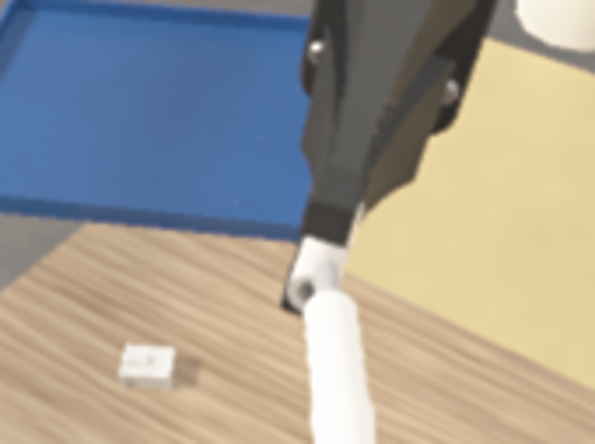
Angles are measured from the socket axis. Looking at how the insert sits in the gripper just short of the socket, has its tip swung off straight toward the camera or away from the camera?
Its tip has swung 7° away from the camera.
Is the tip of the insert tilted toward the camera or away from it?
away
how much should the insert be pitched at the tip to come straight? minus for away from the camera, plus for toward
+7°
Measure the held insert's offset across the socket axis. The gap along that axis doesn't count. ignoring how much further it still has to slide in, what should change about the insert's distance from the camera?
make it farther
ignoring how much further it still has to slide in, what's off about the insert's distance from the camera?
it's too close
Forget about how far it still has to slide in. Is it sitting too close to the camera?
Yes
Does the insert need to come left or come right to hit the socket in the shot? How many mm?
Left, 1.0 mm
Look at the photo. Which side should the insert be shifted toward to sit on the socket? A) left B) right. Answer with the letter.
A
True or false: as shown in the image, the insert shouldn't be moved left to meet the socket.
False
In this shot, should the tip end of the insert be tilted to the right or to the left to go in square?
It should be tilted to the right.
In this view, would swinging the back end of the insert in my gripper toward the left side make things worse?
No
